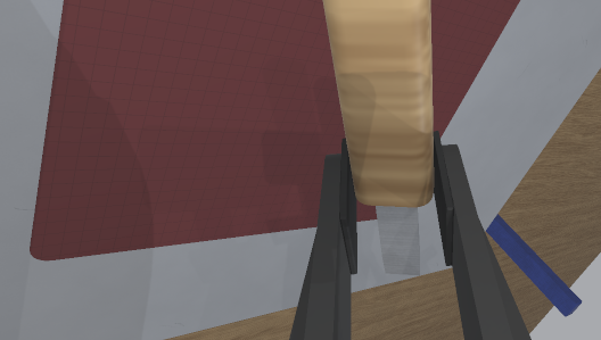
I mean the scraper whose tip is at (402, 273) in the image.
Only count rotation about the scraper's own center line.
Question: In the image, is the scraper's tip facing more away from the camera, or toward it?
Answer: Away
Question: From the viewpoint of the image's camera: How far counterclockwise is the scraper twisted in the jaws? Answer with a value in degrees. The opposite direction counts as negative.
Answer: -11
